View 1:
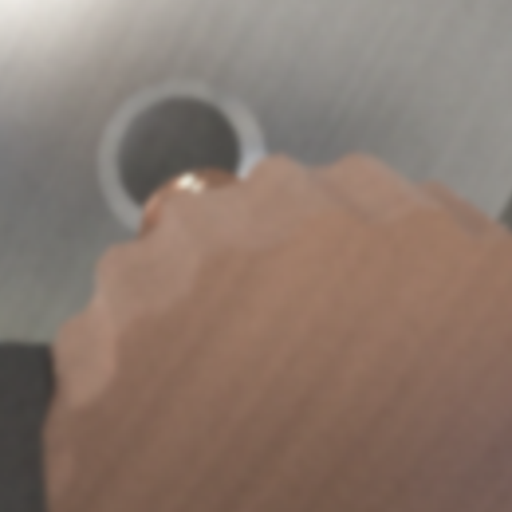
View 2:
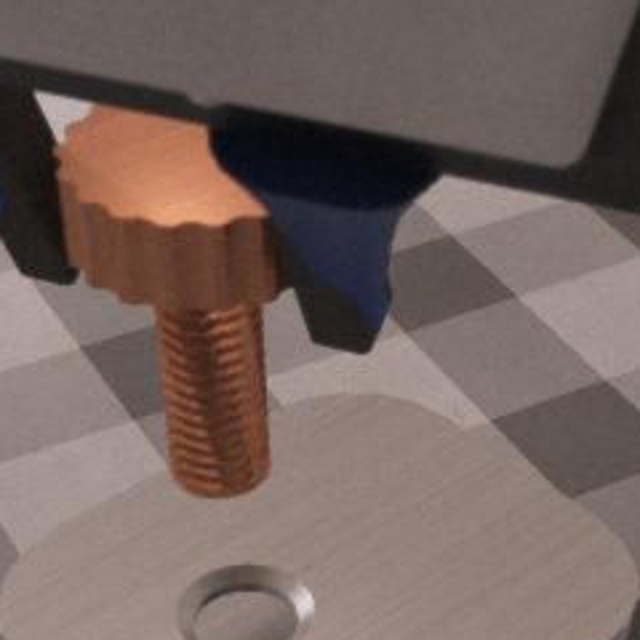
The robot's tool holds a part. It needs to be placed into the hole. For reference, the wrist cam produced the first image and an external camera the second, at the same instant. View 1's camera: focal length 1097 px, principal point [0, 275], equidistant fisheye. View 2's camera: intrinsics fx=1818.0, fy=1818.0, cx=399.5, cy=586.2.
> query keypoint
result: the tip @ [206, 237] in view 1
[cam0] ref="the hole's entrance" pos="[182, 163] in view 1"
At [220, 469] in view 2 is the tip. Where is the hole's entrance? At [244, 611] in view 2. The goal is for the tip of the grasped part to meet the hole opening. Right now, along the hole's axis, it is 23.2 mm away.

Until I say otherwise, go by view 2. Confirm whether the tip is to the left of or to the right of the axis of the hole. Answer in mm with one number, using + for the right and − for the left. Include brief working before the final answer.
Tip at [220, 469], hole at [244, 611]
Gap along the axis ≈ 23.2 mm
Pushed straight in, it lands at [230, 612]
Its miss has a component of 14.2 px to the left
Scale that way ≈ 8.03 px/mm
Offset = 14.2 / 8.03 = 1.8 mm
Answer: -1.8
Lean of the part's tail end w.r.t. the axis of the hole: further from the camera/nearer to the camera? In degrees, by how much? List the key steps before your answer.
If it were straight, the part would be seen about 51° from end-on
It's seen about 51° from end-on
Its tail end leans 51 - 51 = 0°
Answer: 0 deg
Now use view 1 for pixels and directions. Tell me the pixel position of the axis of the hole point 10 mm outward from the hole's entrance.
[199, 187]
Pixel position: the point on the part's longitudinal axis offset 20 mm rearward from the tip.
[259, 329]
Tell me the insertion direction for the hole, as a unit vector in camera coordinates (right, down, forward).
[0.01, -0.33, 0.94]
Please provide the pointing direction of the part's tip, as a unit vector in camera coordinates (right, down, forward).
[0.01, -0.33, 0.94]
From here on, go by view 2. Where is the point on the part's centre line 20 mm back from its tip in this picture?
[210, 327]
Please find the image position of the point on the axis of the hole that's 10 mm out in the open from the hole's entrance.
[241, 552]
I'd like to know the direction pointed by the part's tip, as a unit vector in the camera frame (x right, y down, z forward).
[-0.01, 0.73, 0.69]
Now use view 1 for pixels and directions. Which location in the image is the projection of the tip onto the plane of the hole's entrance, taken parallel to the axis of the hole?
[167, 170]
